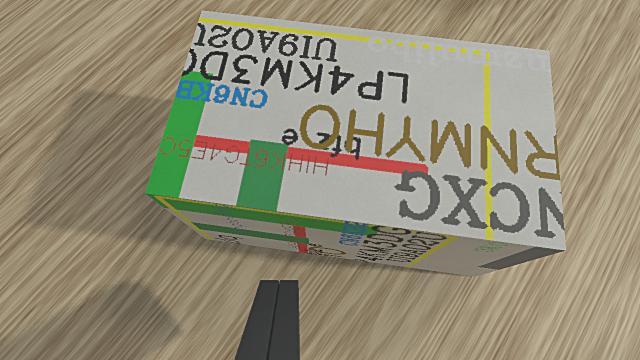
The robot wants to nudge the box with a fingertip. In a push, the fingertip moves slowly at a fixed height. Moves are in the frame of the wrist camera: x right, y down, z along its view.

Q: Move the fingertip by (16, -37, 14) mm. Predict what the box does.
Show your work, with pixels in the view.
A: The push goes from (280, 314) to (336, 181).
In the view, it goes mostly up.
The center of mass is at (353, 158). Projected to the push's height, it's at (357, 141).
The push's line passes through the center of mass.
Pushing up, through the center of mass, slides it with almost no turn.
Answer: It slides along with almost no turn.

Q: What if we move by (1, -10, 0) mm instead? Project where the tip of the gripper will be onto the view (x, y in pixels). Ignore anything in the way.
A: (284, 277)

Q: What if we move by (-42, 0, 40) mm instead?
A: (181, 277)

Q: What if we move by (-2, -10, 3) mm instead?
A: (274, 275)

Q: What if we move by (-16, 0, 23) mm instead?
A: (238, 290)

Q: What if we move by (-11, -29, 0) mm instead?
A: (242, 208)
